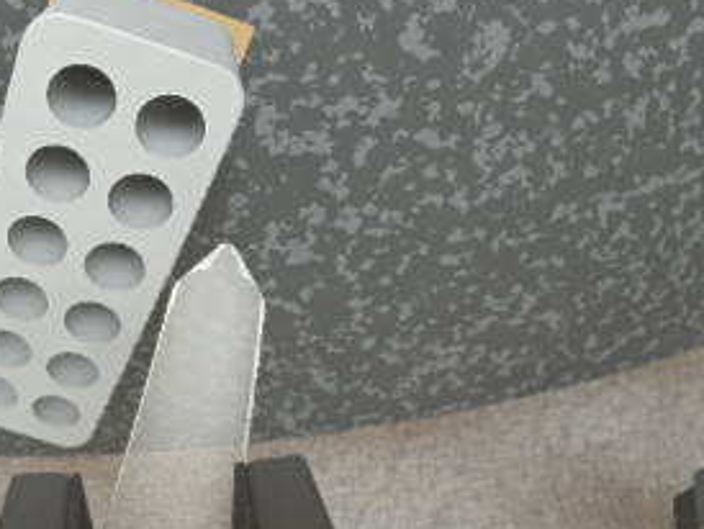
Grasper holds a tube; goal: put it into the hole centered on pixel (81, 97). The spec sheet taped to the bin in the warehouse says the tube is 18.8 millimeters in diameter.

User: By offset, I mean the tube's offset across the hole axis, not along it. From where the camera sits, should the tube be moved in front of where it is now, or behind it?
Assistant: in front
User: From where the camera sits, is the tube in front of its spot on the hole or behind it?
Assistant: behind
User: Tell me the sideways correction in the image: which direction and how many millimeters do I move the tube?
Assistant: Left, 41.1 mm
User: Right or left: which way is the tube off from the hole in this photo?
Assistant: It's off to the right.
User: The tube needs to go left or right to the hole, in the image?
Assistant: Left
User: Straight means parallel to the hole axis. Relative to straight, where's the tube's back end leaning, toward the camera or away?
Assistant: It's leaning away from the camera.
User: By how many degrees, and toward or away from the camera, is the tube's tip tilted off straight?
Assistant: 4.7 degrees, toward the camera.
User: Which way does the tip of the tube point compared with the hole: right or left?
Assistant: Right
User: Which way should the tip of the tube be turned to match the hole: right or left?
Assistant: Left
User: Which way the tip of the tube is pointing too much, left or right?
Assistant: It points too much to the right.
